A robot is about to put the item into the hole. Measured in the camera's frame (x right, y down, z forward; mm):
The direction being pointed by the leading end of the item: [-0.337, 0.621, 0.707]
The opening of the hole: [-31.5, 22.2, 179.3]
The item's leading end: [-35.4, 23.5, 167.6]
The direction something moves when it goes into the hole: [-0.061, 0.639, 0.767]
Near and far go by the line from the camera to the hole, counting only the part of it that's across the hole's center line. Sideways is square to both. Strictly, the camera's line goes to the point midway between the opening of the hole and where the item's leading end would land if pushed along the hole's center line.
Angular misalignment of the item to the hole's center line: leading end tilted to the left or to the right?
Left

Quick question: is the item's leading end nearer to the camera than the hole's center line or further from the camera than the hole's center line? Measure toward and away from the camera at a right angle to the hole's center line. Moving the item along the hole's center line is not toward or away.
Nearer

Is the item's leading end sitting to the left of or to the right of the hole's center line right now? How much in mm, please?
6.3 mm left
